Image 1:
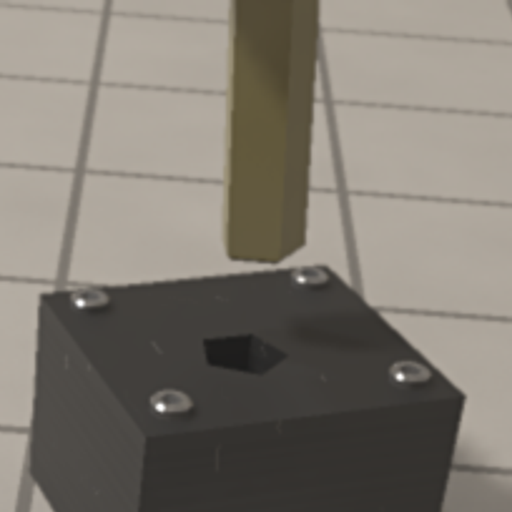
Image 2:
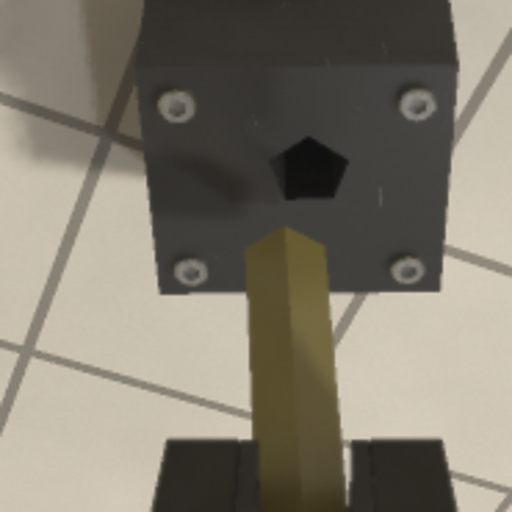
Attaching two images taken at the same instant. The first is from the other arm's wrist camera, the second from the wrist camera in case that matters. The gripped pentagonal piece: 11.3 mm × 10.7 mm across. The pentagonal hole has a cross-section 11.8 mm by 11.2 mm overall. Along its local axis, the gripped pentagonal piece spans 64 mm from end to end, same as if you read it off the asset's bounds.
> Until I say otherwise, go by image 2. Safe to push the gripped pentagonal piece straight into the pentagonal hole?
No. Tilt the gripped pentagonal piece's back end 3° to the left and 5° toward the viewer, pivoting on its leading end. Move the gripped pentagonal piece 3.4 mm to the right and 5.6 mm toward the viewer. Then slide it straight in.
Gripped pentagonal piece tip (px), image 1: (260, 251)
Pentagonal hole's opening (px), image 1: (242, 353)
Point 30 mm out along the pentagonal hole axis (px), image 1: (271, 134)
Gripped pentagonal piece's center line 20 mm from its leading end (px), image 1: (267, 99)
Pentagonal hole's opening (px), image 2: (308, 171)
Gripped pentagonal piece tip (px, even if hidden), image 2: (284, 253)
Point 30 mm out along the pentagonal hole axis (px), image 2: (309, 308)
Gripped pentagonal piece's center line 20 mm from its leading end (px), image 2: (291, 358)
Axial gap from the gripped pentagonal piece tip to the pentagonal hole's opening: 11.8 mm
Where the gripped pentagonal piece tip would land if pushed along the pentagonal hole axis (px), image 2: (285, 202)
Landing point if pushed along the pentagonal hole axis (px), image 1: (249, 332)
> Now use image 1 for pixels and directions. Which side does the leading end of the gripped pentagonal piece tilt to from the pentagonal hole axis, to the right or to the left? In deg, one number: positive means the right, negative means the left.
5
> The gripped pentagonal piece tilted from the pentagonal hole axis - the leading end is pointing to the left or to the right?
Right
